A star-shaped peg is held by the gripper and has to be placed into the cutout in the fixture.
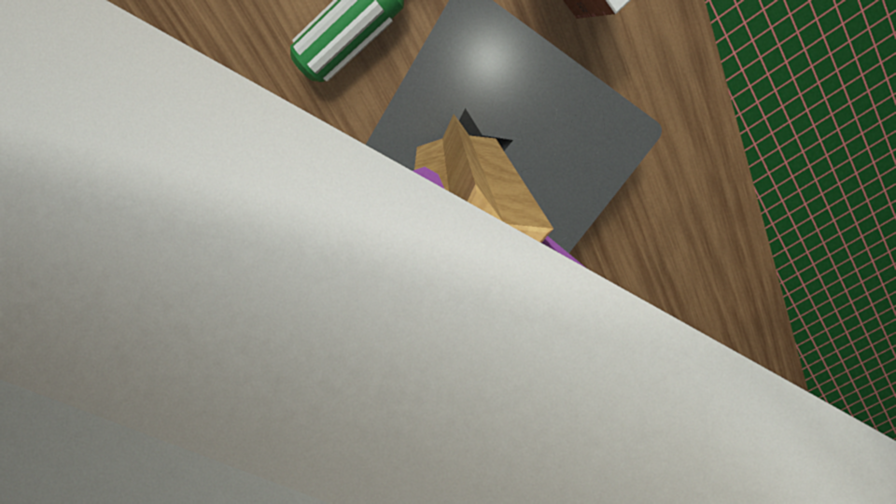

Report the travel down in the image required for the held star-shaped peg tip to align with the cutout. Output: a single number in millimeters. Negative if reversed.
3.2
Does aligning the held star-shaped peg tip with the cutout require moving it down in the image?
yes
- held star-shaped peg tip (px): (457, 155)
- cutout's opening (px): (467, 158)
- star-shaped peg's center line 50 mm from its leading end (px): (465, 188)
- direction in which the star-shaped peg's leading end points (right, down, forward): [-0.03, -0.39, 0.92]
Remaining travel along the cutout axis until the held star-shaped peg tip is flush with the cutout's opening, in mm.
Hard to tell from nearly end-on: about 6 to 30 mm. A side view would help.
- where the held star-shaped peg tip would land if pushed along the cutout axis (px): (456, 150)
